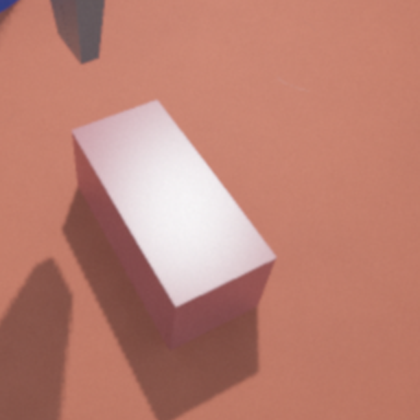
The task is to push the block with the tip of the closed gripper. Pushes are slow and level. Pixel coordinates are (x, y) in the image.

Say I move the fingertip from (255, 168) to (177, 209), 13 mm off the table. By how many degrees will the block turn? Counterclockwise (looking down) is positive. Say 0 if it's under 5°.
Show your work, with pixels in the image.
In the image, it goes mostly left.
The center of mass is at (162, 216).
The push's line passes through the center of mass.
Pushing left, through the center of mass, slides it with almost no turn.
Answer: 0
